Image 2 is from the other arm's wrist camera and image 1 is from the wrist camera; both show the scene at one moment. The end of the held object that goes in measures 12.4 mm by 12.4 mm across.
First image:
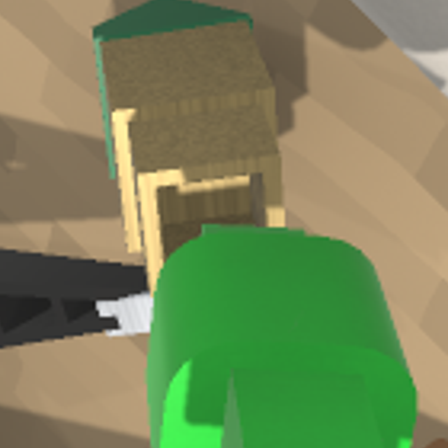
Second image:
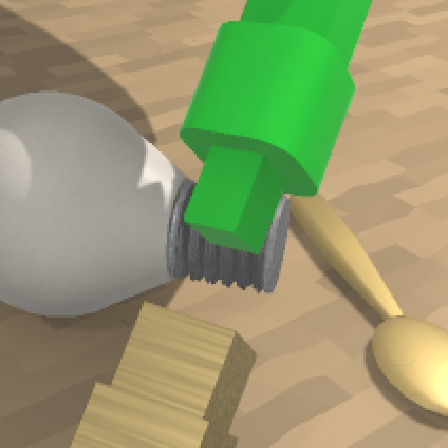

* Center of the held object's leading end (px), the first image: (246, 268)
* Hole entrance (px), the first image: (213, 227)
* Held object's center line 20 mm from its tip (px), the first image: (263, 353)
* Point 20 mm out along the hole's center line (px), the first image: (233, 300)
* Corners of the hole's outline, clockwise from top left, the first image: (157, 188), (262, 174), (268, 265), (166, 279)
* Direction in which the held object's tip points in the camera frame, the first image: [0.07, -0.53, 0.84]
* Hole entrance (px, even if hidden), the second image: (203, 329)
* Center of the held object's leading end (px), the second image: (221, 238)
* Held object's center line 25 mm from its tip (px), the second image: (263, 126)
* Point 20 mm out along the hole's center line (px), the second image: (238, 237)
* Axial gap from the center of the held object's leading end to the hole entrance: 1.96 cm
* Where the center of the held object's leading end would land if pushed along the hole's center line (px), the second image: (187, 325)
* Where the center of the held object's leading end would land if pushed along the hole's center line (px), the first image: (226, 198)
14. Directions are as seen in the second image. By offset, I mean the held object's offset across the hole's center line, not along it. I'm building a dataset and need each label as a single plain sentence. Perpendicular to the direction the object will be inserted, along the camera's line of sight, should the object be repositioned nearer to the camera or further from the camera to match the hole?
It should be repositioned nearer to the camera.
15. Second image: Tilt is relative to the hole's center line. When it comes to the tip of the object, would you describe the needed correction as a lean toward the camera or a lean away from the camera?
Toward
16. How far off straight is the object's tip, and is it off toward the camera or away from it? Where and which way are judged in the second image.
3°, away from the camera
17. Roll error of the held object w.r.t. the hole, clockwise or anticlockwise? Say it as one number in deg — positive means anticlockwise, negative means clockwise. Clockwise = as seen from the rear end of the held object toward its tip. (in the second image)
-11
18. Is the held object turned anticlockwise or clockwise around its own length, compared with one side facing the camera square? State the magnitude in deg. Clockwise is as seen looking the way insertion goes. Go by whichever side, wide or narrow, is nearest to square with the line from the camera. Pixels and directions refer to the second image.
32° clockwise
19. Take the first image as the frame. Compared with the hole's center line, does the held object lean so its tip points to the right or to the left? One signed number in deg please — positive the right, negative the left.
3
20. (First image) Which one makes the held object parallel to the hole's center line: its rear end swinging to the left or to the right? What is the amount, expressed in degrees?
3° right
